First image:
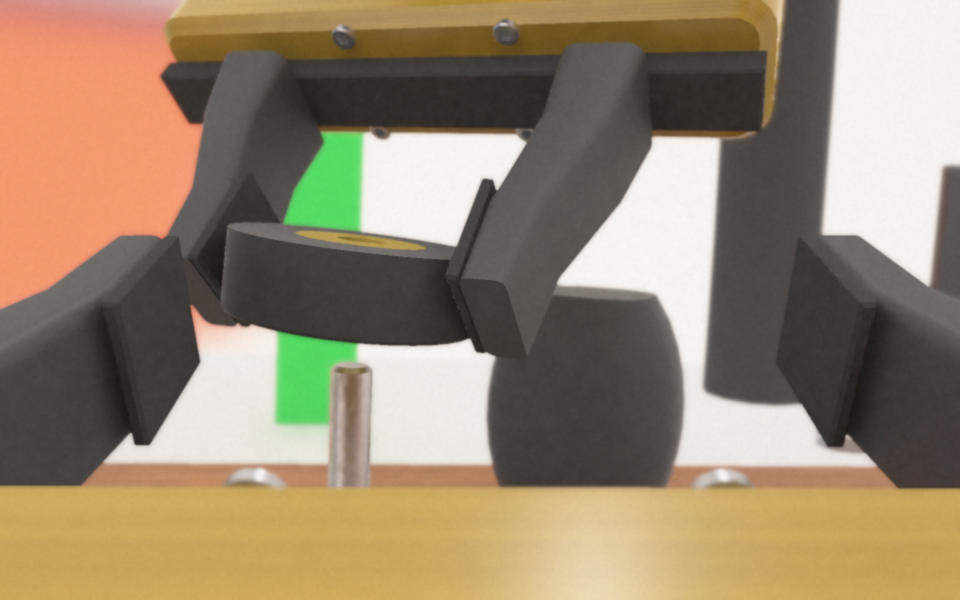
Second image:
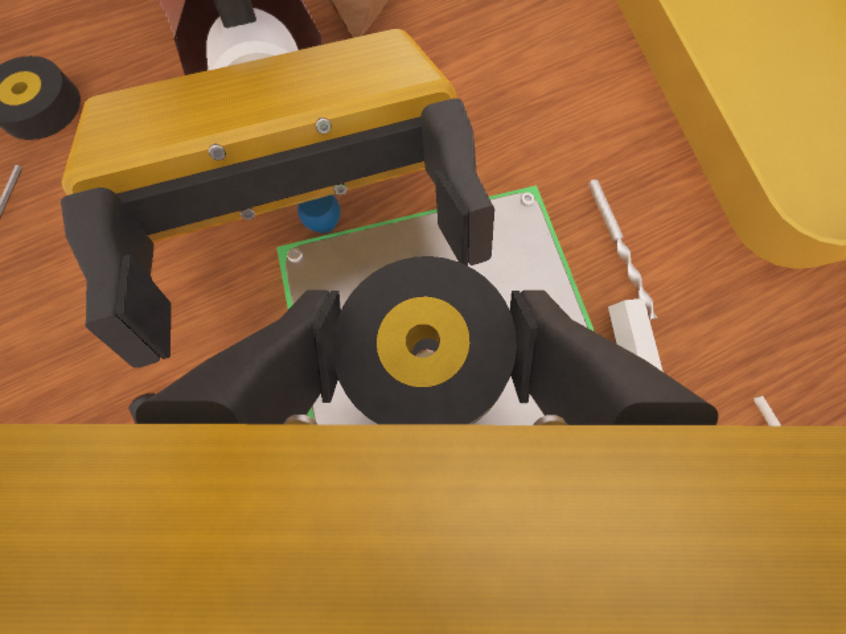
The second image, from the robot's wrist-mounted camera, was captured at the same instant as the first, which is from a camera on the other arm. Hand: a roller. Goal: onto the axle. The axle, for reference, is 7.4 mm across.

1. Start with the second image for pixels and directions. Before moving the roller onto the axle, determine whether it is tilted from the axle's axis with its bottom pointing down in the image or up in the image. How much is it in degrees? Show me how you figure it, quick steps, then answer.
Bottom at [427, 353]
10 mm back along its center line: [424, 344]
If it were straight, that would be at [427, 344]
The difference has a component of 0.3 px down in the image
At about 3.96 px/mm, that's 0.3 / 3.96 = 0.1 mm
Its top leans asin(0.1 / 10) = 1° that way, so its bottom points up in the image
=> 1° up
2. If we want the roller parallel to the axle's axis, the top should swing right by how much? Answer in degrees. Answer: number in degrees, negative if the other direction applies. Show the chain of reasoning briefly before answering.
Bottom at [427, 353]
10 mm back along its center line: [424, 344]
If it were straight, that would be at [427, 344]
The difference has a component of 3.5 px left
At about 4.08 px/mm, that's 3.5 / 4.08 = 0.9 mm
Its top leans asin(0.9 / 10) = 5° that way, so its bottom points right
=> 5
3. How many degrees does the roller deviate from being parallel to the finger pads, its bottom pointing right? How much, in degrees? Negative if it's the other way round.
5
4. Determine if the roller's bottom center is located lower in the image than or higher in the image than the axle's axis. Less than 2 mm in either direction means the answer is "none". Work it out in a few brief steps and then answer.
Bottom at [427, 353], axle at [427, 361]
Gap along the axis ≈ 8.2 mm
Pushed straight on, it lands at [427, 359]
Its miss has a component of 1.4 px up in the image
Scale that way ≈ 3.44 px/mm
Offset = 1.4 / 3.44 = 0.4 mm
=> none
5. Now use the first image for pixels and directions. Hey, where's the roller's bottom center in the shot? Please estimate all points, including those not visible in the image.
[352, 318]
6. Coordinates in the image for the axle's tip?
[352, 364]
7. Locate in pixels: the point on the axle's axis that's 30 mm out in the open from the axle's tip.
[357, 191]
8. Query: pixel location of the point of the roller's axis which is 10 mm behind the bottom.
[358, 261]
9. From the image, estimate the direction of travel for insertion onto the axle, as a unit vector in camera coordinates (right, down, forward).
[-0.05, 0.99, 0.11]
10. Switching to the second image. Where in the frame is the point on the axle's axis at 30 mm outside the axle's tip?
[428, 332]
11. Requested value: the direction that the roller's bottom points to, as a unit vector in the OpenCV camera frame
[0.10, 0.29, 0.95]
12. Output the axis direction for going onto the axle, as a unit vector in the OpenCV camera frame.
[0.01, 0.29, 0.96]
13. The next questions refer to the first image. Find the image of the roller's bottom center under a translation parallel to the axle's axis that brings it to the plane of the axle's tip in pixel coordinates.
[351, 365]
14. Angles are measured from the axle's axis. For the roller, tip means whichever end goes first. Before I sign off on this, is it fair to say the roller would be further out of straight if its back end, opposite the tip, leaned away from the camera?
No
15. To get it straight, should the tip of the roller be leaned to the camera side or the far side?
Lean it 2° to the camera side.
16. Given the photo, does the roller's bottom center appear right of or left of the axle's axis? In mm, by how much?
0.2 mm left
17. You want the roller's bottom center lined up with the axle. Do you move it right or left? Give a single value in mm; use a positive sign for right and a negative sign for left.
0.2
